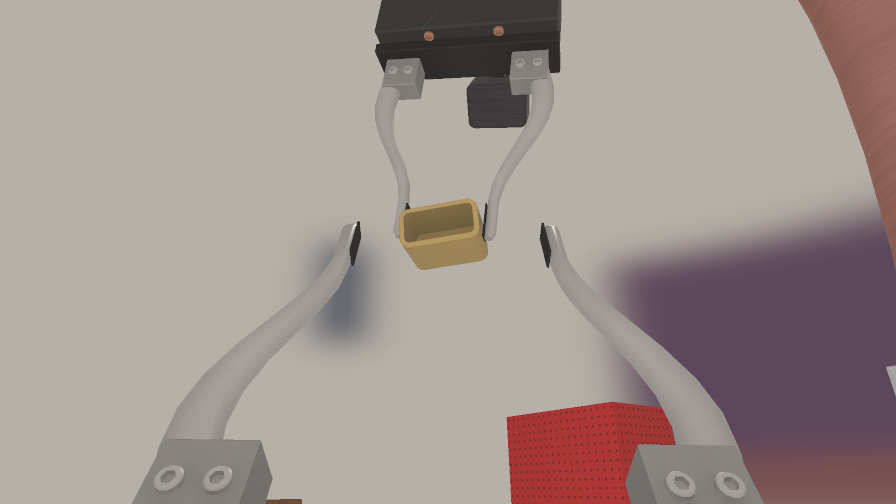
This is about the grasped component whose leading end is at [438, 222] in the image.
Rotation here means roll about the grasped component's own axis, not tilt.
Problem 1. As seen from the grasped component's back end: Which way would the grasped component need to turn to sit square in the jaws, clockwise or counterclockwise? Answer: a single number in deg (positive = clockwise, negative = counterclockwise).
-11
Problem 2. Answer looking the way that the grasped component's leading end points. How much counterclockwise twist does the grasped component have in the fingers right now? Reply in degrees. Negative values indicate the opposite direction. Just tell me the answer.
-11
